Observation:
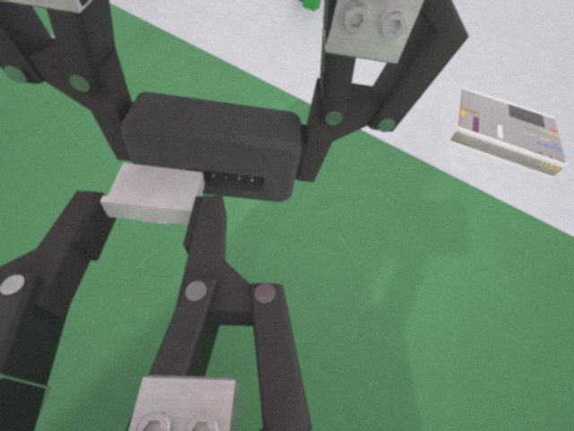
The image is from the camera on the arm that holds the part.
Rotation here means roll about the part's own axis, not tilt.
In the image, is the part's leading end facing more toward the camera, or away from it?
away
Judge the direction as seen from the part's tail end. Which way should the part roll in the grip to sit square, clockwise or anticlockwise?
anticlockwise
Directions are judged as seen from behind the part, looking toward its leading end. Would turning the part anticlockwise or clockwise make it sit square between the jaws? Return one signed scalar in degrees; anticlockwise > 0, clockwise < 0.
7
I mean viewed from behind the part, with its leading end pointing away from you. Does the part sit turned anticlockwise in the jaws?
no
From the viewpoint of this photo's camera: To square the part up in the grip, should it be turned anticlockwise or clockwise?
anticlockwise
